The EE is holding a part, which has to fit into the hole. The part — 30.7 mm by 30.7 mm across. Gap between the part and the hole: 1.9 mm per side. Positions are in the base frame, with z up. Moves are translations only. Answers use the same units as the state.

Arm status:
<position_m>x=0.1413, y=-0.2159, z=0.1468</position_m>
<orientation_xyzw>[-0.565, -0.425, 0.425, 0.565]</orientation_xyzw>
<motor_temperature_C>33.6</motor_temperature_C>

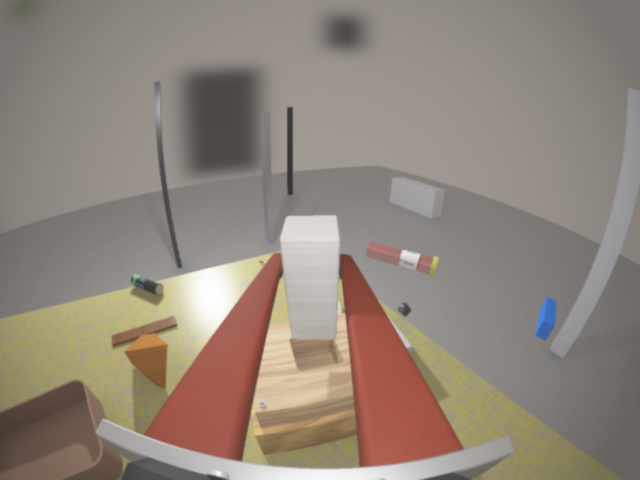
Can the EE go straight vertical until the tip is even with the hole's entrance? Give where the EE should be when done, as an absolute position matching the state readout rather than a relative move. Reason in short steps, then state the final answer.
Now at x=0.1413, y=-0.2159, z=0.1468
Move by x=0.0000, y=0.0000, z=-0.0220
x: 0.1413 + 0.0000 = 0.1413
y: -0.2159 + 0.0000 = -0.2159
z: 0.1468 - 0.0220 = 0.1248
=> x=0.1413, y=-0.2159, z=0.1248
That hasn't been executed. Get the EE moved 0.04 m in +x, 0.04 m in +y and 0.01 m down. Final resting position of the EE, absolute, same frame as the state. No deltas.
x=0.1813, y=-0.1759, z=0.1368
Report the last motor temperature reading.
33.6 C
